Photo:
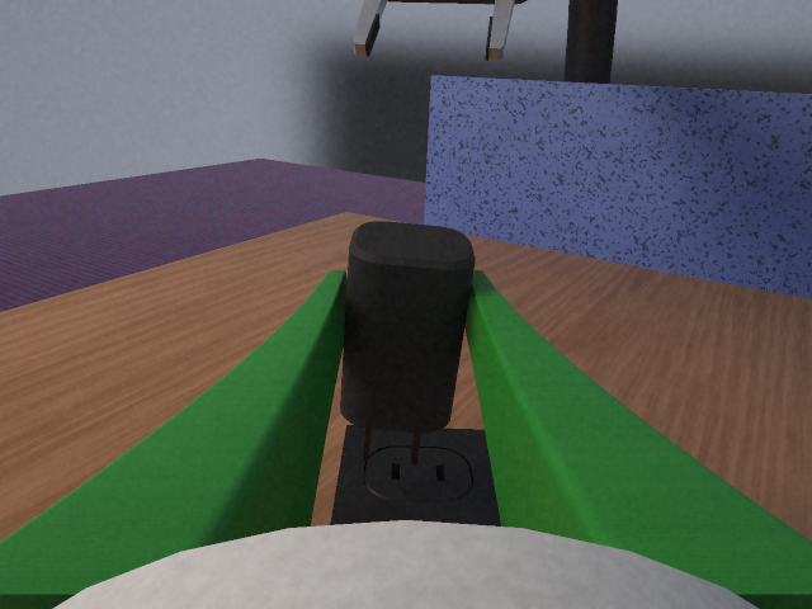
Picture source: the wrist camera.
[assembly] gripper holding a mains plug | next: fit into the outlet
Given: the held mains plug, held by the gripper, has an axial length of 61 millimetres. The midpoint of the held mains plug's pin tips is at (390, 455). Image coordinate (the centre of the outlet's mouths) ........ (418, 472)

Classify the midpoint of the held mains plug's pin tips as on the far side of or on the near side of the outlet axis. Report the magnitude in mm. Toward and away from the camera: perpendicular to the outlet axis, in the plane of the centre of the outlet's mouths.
6.2 mm to the near side

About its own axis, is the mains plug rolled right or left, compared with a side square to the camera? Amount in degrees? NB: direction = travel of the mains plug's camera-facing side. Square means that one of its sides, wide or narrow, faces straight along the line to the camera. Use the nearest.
2 degrees right

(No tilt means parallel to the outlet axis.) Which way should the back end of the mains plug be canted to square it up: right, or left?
It should be canted left.

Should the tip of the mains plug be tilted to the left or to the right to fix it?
The tip should be tilted to the right.

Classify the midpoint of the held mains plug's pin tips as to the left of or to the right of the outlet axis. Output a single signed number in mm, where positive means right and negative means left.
-7.9

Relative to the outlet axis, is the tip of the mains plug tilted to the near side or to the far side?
Far side

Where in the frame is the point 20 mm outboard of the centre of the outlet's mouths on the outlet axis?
(421, 411)

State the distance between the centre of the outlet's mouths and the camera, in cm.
17.6 cm

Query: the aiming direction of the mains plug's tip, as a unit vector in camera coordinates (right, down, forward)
[-0.09, 0.89, 0.44]

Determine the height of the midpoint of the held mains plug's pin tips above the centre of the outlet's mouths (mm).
9.7

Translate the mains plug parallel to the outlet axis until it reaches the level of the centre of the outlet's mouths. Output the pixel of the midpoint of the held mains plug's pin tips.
(389, 484)
